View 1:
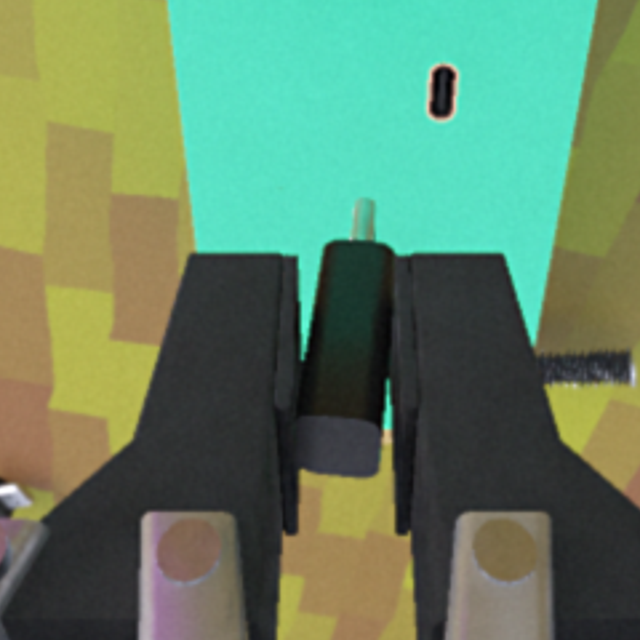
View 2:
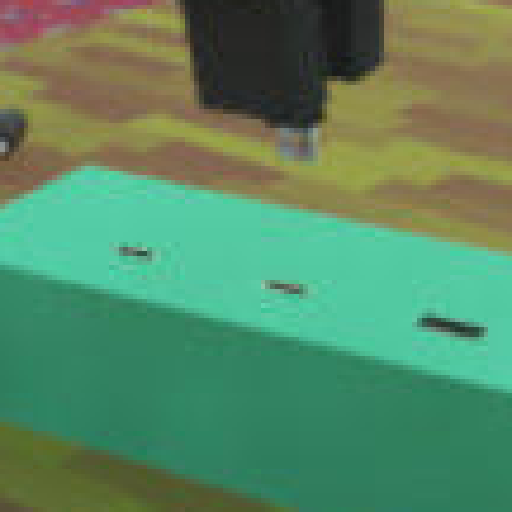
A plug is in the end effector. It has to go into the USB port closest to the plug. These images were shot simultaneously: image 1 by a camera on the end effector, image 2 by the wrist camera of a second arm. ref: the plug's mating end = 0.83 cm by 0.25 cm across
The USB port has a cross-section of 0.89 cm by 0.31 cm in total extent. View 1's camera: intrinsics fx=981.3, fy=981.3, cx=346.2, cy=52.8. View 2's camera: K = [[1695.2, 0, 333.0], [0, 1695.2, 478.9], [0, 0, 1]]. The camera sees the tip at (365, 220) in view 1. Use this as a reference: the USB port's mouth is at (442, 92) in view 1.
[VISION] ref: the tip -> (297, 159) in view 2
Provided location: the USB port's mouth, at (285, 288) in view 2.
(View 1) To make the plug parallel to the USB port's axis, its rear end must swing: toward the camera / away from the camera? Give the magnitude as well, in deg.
toward, 3°

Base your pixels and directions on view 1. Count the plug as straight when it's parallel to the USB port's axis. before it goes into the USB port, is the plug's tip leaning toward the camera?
yes

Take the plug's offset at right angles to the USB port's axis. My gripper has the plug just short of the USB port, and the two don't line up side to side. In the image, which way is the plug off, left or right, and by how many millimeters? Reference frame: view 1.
Left, 8 mm

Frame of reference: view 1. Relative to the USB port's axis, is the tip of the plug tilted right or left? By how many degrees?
right, 1°

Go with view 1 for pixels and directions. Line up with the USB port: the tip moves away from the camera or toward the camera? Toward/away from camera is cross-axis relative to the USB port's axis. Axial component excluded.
toward
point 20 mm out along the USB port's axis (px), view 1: (440, 199)
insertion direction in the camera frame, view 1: [0.09, -0.58, 0.81]
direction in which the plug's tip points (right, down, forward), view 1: [0.11, -0.62, 0.77]
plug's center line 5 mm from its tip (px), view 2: (295, 133)
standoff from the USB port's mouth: 22 mm
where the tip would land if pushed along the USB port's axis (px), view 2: (300, 270)
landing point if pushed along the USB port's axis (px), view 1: (378, 100)

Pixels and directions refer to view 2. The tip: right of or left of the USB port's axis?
right

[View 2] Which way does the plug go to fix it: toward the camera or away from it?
Toward the camera, 8 mm.

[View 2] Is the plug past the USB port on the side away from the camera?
Yes
